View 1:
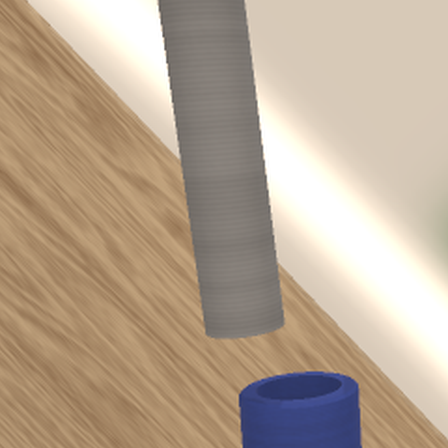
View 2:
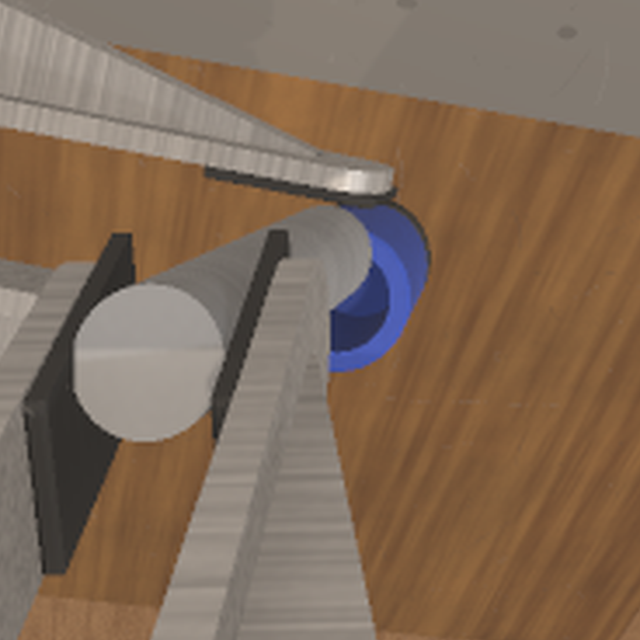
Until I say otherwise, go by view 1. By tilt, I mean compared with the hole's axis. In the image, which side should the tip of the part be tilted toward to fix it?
Left

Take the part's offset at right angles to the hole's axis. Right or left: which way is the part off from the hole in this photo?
It's off to the left.
